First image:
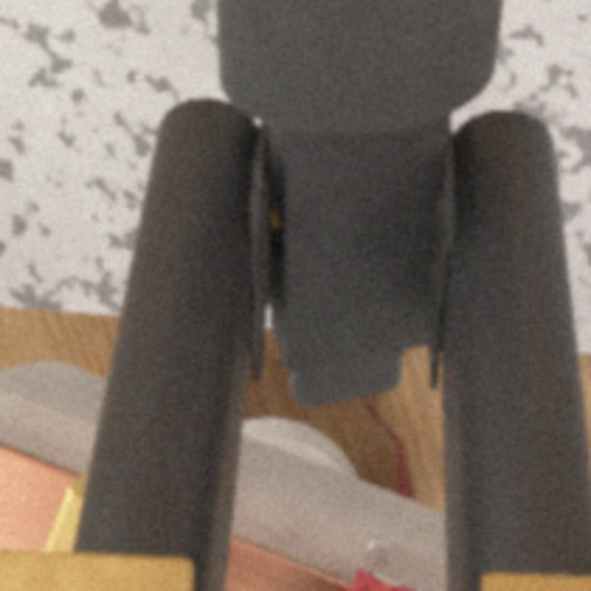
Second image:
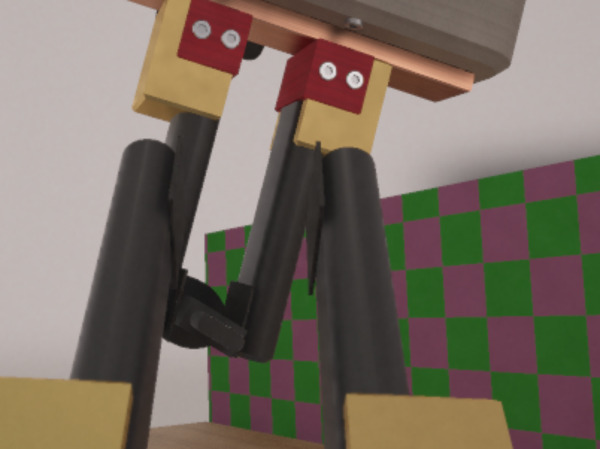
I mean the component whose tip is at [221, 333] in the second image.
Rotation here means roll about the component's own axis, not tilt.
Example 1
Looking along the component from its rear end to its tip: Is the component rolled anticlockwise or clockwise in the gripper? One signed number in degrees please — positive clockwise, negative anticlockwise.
-17
